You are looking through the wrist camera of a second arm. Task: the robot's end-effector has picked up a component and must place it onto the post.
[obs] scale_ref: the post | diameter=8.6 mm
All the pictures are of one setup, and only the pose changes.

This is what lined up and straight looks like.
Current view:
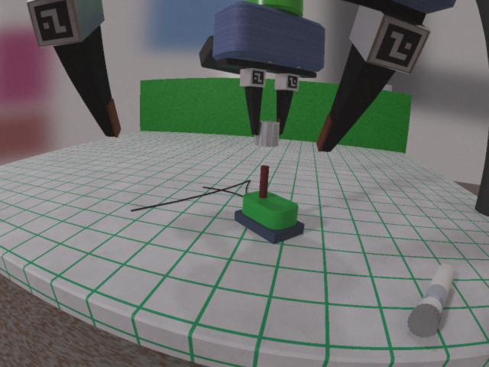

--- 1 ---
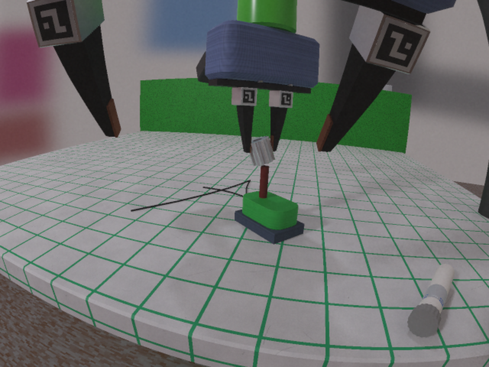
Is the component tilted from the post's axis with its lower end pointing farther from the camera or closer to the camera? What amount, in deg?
4.9° farther
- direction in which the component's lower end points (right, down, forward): [0.30, 0.90, 0.32]
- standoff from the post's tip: 4.2 mm

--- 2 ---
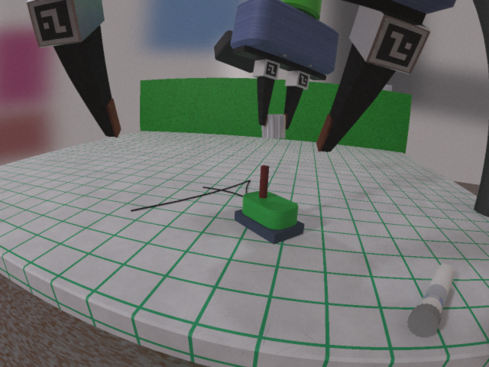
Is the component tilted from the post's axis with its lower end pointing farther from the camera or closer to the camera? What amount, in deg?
5.1° closer
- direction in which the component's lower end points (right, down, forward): [0.02, 0.98, 0.19]
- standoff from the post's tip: 28.6 mm

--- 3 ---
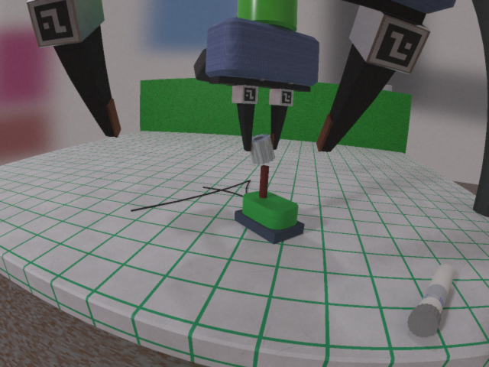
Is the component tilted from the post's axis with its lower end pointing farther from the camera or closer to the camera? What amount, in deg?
12.0° farther
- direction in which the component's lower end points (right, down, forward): [0.25, 0.86, 0.44]
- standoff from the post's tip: 6.1 mm

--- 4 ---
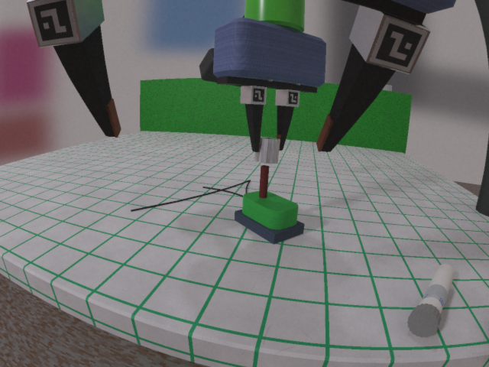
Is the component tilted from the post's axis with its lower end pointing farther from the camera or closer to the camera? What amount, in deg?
1.6° closer
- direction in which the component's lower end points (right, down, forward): [-0.08, 0.96, 0.26]
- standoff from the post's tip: 5.3 mm

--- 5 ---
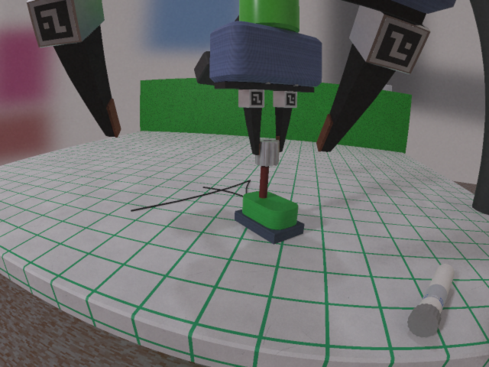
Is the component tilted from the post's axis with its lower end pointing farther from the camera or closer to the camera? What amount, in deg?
1.0° farther
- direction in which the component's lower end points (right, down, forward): [0.00, 0.95, 0.30]
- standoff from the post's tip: 3.0 mm

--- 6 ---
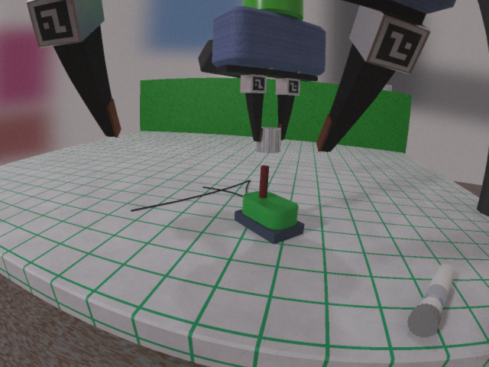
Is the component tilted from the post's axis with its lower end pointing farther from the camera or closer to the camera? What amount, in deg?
1.3° closer
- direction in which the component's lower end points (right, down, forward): [-0.01, 0.97, 0.26]
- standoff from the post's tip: 16.0 mm

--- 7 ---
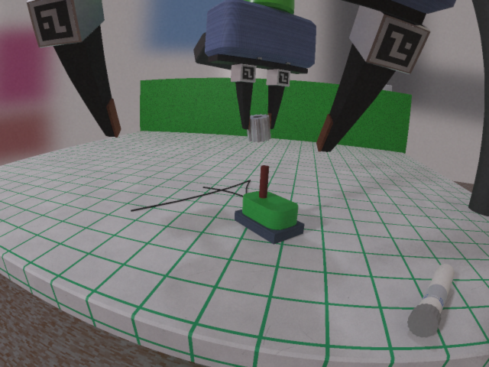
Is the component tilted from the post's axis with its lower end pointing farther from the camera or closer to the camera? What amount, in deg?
9.2° farther
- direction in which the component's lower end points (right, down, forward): [0.10, 0.90, 0.42]
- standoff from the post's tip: 26.3 mm
